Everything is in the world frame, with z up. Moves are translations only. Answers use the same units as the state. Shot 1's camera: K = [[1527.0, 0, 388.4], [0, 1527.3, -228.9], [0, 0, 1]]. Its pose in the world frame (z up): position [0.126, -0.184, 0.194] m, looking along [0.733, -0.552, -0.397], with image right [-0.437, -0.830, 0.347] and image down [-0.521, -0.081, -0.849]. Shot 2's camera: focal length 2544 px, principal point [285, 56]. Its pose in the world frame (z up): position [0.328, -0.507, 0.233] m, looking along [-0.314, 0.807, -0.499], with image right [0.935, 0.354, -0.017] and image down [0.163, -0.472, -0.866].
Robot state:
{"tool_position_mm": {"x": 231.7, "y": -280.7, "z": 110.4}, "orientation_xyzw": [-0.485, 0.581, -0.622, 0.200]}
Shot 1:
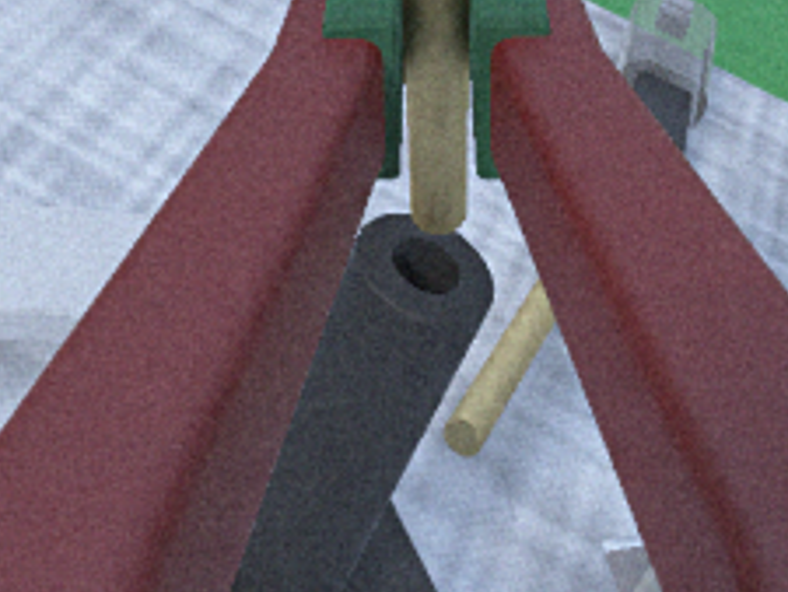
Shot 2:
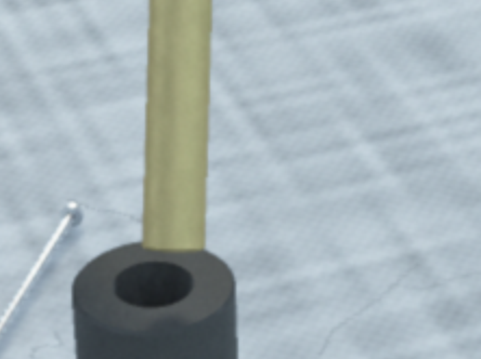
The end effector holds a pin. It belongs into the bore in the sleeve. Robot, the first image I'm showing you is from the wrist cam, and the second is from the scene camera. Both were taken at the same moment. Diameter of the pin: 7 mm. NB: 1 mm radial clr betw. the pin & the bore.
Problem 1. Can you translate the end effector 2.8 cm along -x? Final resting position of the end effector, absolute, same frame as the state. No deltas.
{"x": 203.7, "y": -280.7, "z": 110.4}

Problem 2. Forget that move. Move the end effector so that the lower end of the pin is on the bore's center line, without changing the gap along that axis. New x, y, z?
{"x": 228.6, "y": -279.7, "z": 110.4}
